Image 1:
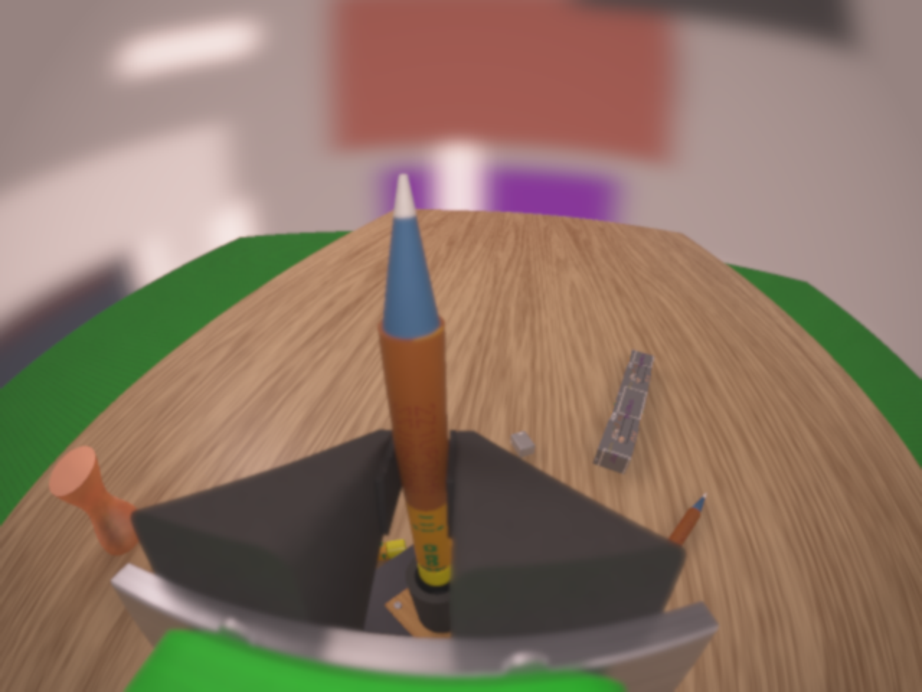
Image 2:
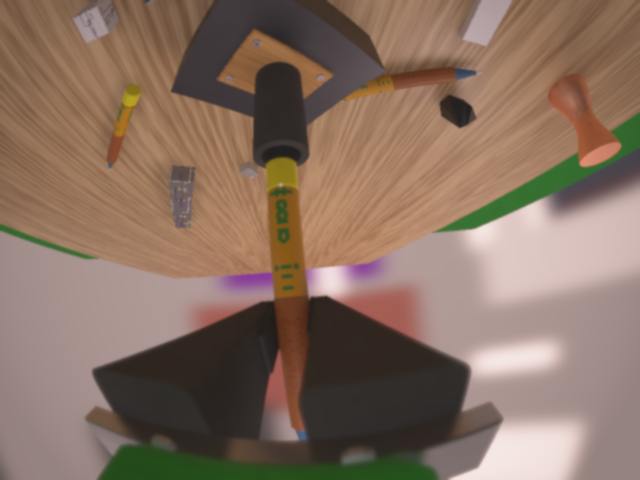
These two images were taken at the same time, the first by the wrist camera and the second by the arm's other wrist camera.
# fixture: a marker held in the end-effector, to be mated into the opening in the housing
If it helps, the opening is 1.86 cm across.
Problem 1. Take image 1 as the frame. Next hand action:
It's lined up and straight, so slide it straight in.
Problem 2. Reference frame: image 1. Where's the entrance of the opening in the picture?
(436, 575)
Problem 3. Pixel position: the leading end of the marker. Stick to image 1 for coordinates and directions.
(436, 571)
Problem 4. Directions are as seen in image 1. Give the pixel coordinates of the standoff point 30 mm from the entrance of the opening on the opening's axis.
(431, 543)
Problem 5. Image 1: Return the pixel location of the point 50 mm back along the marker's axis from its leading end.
(428, 507)
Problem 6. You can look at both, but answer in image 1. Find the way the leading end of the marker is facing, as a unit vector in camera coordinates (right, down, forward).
[0.00, 0.86, 0.51]
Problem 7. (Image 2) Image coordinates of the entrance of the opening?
(281, 156)
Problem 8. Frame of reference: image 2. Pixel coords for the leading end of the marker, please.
(281, 164)
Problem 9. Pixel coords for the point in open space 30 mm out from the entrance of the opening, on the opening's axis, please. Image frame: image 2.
(285, 218)
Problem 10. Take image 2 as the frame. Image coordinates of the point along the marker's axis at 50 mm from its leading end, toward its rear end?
(289, 276)
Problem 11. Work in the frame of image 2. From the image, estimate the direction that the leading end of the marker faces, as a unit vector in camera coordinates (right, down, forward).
[-0.11, -0.97, 0.22]
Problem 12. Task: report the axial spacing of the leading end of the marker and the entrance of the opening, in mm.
3.9 mm
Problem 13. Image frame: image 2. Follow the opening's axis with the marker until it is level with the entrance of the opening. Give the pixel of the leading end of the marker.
(280, 156)
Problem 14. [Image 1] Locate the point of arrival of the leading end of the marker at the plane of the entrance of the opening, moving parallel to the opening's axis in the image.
(437, 575)
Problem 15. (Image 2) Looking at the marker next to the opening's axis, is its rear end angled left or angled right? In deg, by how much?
0 degrees
